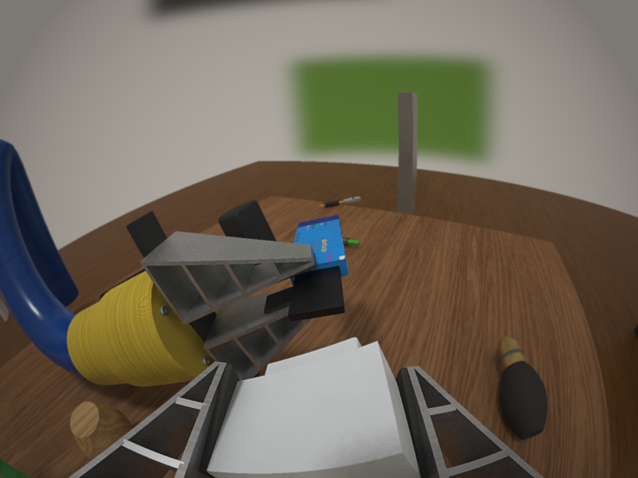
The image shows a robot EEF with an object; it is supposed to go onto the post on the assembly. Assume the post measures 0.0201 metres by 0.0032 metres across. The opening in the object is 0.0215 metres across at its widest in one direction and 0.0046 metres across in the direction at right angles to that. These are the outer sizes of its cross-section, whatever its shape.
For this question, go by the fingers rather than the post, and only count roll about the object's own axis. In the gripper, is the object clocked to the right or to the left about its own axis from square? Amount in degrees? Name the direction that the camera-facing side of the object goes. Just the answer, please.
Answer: left, 25.9°
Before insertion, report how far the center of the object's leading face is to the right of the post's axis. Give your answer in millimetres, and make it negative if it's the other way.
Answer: 1
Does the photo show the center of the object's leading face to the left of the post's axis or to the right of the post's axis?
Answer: right
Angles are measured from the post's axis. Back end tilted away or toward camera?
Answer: toward
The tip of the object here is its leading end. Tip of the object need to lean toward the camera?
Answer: Yes
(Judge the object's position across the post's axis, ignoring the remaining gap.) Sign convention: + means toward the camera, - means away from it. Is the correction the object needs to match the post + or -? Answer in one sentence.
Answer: The correction is +.
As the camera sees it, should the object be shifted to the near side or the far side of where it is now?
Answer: the near side
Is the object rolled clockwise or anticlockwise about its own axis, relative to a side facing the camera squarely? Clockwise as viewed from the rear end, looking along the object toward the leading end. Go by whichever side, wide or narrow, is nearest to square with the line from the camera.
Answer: anticlockwise
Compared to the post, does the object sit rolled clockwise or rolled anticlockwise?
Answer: anticlockwise
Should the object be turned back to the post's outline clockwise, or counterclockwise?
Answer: clockwise
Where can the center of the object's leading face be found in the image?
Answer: [318, 365]
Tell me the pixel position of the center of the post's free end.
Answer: [316, 314]
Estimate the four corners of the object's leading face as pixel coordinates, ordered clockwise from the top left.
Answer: [266, 363], [356, 335], [370, 363], [286, 387]
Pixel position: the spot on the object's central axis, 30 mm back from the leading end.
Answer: [313, 452]
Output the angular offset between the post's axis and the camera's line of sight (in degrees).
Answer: 39.7°
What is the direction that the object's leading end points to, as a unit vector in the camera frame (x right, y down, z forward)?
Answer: [0.04, -0.29, 0.96]
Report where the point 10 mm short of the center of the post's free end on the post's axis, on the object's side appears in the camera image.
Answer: [315, 333]
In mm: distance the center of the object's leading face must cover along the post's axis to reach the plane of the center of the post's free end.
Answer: 20 mm
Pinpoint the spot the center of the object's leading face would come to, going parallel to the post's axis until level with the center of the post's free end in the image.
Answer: [319, 323]
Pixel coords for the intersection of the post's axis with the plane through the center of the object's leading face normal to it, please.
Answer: [314, 356]
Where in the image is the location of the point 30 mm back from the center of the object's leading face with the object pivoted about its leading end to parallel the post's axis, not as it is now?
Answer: [315, 457]
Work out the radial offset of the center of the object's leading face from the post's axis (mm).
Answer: 5 mm
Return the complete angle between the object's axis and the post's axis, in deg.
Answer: 6.1°
